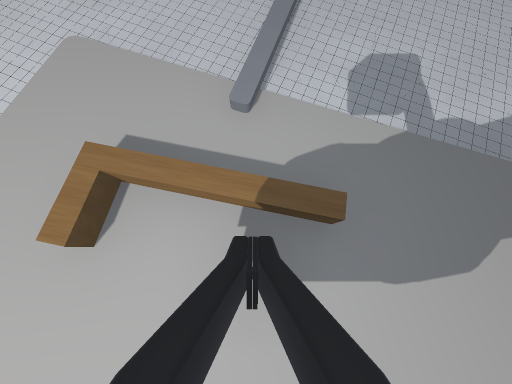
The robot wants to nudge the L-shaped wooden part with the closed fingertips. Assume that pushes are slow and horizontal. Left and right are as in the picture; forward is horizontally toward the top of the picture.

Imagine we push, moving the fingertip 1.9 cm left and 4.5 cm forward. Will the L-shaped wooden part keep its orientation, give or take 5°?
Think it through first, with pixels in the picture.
The push goes from [252, 251] to [222, 176].
In the picture, it goes mostly up.
The center of mass is at [185, 188].
The push's line passes right of the center of mass.
Pushing up, right of the center of mass, turns it counterclockwise.
Answer: No

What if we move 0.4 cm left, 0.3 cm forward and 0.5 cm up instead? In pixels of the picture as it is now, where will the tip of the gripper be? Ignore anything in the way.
[245, 246]
